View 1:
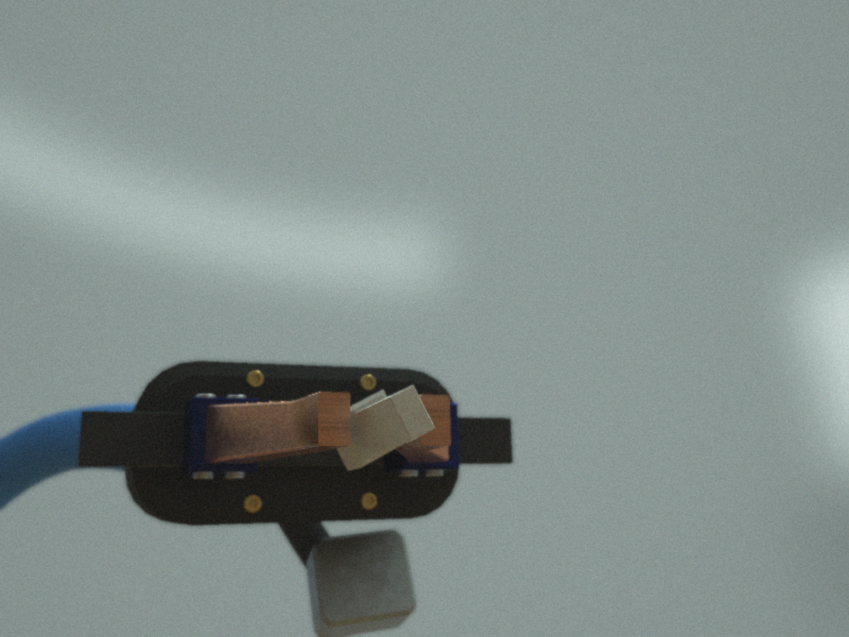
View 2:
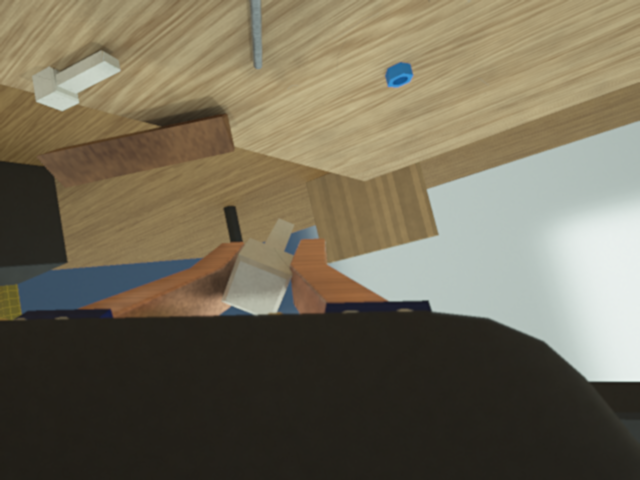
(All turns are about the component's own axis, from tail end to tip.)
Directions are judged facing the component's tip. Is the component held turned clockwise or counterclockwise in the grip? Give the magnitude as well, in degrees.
27.4° counterclockwise
